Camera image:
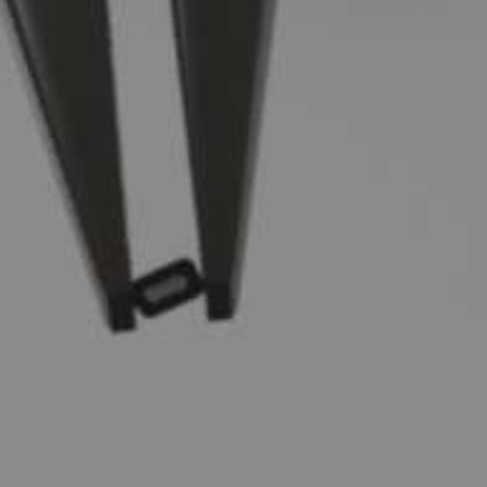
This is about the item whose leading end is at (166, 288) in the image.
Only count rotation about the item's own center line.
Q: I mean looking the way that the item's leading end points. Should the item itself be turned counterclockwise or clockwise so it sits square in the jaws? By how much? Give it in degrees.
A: 17 degrees counterclockwise
